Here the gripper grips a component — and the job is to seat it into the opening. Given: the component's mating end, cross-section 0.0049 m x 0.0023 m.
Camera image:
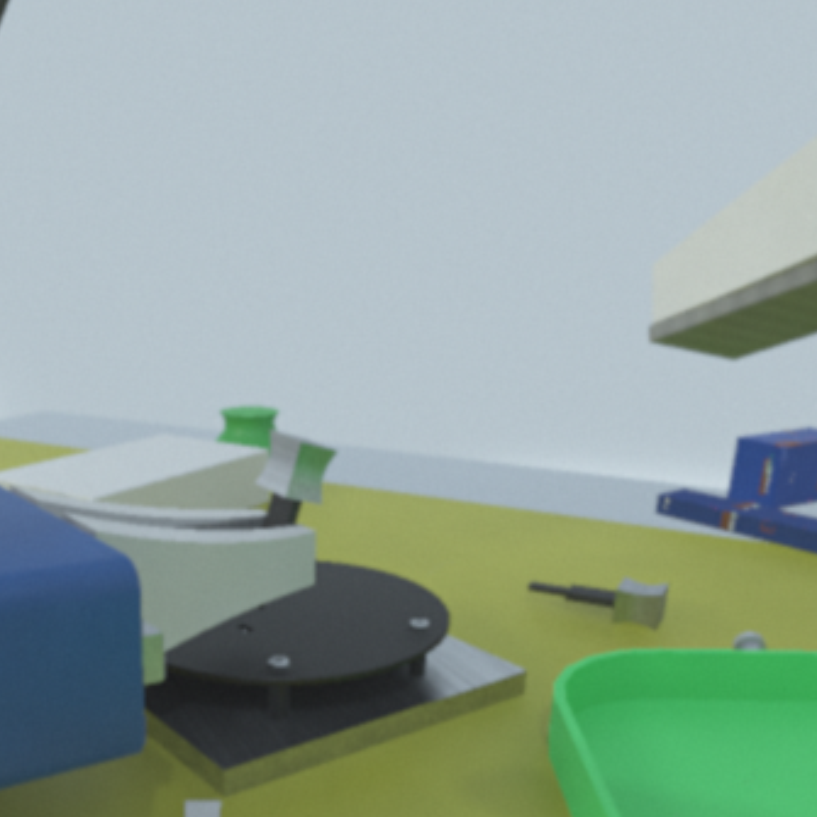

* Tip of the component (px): (255, 605)
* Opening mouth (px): (245, 628)
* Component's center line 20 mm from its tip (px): (276, 534)
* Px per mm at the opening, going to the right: 3.6
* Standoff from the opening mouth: 8.8 mm
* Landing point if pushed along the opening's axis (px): (256, 635)
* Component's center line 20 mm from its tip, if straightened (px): (254, 533)
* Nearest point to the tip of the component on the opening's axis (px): (244, 598)
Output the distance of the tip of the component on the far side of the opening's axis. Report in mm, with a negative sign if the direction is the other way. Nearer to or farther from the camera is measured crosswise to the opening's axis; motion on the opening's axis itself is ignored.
-5.6
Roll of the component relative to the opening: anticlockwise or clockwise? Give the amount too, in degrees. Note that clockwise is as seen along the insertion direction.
Can't tell exactly from this view: somewhere between 13.0° clockwise and 50.0° anticlockwise. A closer look or another angle would help.
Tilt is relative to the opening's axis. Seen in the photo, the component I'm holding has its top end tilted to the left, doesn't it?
No
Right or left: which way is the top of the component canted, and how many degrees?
Right, 16.9 degrees
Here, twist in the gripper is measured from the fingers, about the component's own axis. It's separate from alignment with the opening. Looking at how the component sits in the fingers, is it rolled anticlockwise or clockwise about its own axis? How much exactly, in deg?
Can't tell exactly from this view: somewhere between 43.0° clockwise and 19.0° anticlockwise. I'd look again from closer, or from another side.
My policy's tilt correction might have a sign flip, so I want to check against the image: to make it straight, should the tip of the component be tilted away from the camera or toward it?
The tip should be tilted away from the camera.
